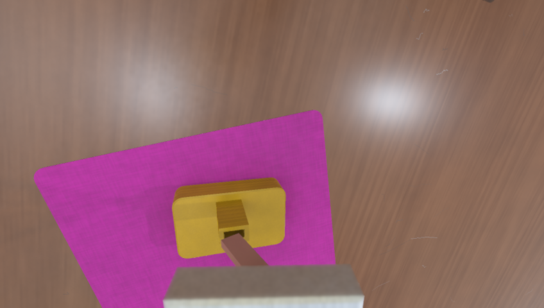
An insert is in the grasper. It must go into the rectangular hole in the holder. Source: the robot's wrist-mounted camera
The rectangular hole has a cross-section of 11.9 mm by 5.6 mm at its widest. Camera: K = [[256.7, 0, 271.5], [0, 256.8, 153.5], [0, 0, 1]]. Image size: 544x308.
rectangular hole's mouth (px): (234, 235)
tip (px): (230, 240)
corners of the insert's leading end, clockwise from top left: (220, 239), (238, 233), (239, 240), (221, 247)
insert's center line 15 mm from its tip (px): (242, 254)
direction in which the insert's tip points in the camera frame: [-0.57, -0.26, 0.78]
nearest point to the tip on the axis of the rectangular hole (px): (235, 241)
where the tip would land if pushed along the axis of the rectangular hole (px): (229, 233)

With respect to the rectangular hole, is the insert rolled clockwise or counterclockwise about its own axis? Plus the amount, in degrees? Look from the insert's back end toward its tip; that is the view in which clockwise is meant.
0°

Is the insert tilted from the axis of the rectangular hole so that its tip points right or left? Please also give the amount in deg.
left, 20°

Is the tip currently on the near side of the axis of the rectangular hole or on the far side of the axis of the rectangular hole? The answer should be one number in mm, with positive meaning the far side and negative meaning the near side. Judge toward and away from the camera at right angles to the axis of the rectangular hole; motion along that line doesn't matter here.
-1.5

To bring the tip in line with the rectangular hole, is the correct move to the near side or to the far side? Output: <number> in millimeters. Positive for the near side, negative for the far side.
-1.5

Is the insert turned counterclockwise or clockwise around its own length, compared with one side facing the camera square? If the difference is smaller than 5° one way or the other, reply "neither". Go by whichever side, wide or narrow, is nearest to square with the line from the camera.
clockwise
